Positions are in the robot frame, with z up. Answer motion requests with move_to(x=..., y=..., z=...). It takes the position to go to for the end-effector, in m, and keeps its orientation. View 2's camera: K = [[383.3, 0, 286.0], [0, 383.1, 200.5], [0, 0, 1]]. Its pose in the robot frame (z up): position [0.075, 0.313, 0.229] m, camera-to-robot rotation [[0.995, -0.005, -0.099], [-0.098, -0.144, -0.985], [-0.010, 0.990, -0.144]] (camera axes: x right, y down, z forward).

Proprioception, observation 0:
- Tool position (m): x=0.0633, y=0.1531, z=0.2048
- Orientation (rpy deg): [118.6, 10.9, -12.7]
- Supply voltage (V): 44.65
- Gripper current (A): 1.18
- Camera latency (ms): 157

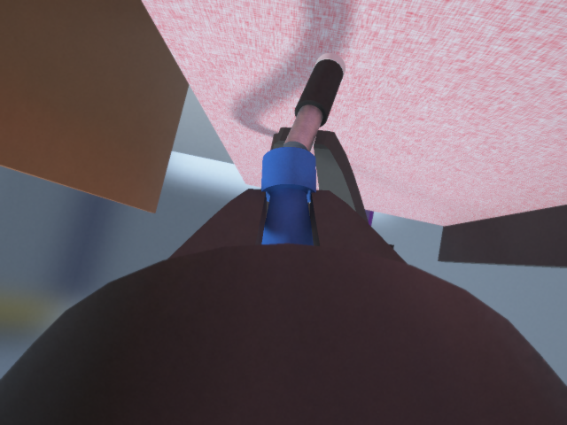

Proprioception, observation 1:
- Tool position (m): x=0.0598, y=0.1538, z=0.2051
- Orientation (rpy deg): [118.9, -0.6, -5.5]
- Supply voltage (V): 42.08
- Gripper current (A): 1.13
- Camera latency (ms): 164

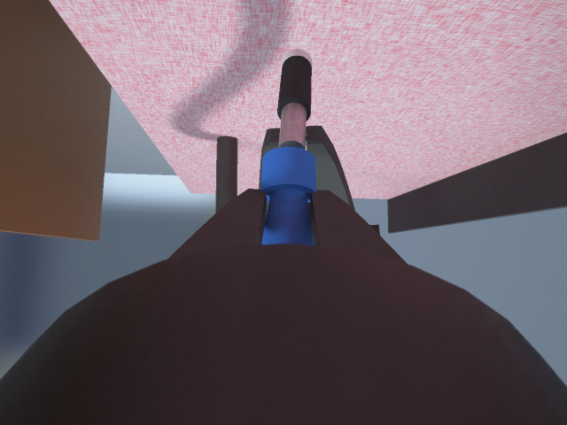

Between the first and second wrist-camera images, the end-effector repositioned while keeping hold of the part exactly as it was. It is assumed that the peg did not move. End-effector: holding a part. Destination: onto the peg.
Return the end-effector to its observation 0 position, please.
move_to(x=0.0633, y=0.1531, z=0.2048)
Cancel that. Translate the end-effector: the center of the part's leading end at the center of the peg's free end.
move_to(x=0.0604, y=0.1484, z=0.1997)
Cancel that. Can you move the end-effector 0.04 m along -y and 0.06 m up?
move_to(x=0.0598, y=0.1138, z=0.2651)
